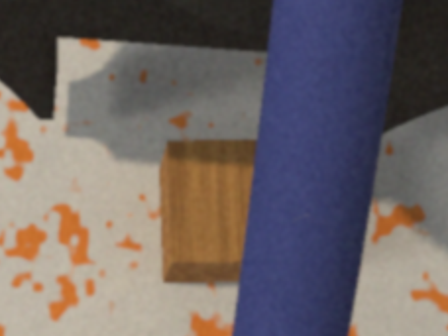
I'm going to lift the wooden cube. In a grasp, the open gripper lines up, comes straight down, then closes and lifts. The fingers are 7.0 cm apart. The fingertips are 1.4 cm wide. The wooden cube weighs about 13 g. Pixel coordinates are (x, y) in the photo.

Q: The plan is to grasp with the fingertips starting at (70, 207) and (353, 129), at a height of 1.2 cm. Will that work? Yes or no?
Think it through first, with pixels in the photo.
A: Way in: clear.
The fingers overlap it by 1.6 cm from their tips.
Width at the pads: 2.9 cm
Once gripped, the pads press on it about 5° from head-on.
Weight: about 13 g
Center of mass: (225, 213), 1.1 cm horizontally from the middle of where it's gripped
The pads can hold that.
Answer: Yes
